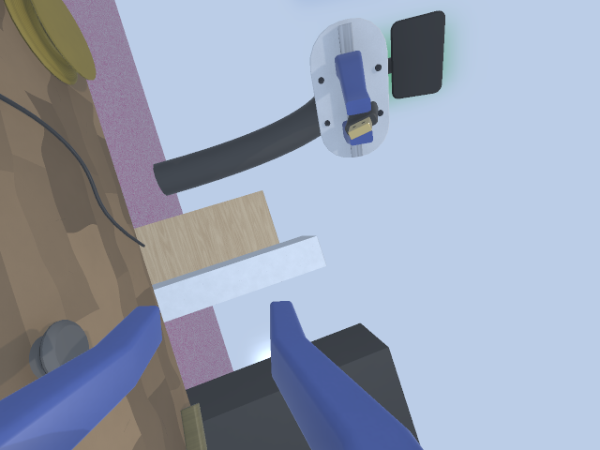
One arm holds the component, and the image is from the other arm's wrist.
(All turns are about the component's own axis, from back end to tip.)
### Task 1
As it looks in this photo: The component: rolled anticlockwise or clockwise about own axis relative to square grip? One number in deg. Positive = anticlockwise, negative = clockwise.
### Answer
+18
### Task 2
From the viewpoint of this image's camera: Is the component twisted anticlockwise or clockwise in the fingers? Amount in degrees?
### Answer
Anticlockwise, 18 degrees
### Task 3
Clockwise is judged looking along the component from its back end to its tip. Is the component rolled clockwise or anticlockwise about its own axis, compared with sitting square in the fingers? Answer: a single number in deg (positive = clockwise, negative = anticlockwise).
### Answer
+18
